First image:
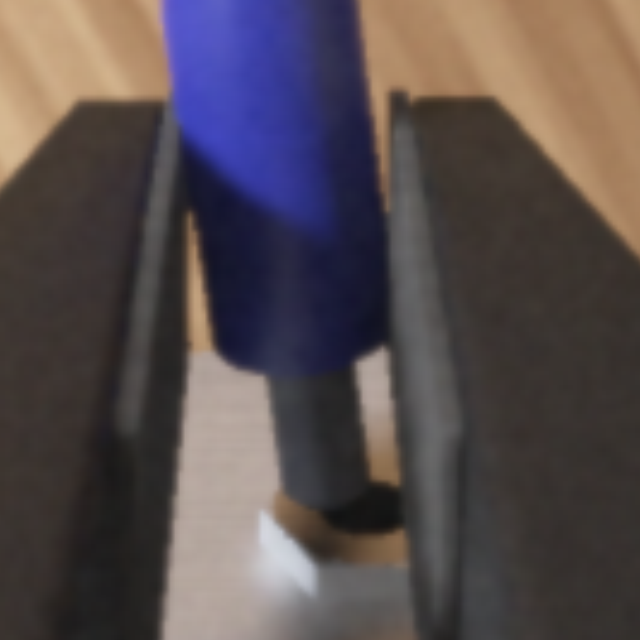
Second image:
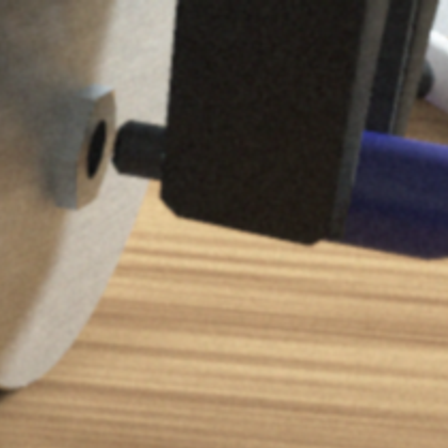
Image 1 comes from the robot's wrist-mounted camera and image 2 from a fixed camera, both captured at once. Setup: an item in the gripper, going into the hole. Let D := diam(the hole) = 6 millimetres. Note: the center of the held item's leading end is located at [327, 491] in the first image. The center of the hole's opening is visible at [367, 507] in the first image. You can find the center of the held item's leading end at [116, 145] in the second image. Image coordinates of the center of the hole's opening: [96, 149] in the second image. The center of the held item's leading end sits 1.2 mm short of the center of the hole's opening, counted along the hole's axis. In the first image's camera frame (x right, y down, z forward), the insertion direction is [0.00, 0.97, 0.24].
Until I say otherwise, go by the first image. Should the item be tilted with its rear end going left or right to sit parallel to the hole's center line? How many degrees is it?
Right, 7 degrees

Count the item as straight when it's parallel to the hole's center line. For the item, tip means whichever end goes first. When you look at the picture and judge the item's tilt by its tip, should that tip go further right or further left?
The tip should go further left.
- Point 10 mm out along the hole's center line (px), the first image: [368, 358]
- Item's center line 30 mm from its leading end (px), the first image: [262, 23]
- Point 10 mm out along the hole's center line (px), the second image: [193, 169]
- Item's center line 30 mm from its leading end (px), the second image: [420, 200]
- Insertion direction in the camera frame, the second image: [-0.90, -0.24, 0.37]
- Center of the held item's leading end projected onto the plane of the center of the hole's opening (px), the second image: [104, 142]
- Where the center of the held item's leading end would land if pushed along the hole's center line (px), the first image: [327, 510]

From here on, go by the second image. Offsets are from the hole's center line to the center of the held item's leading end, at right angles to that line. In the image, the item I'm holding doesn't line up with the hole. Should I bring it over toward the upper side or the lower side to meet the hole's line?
lower

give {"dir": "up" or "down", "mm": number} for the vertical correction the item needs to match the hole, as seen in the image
{"dir": "down", "mm": 1}
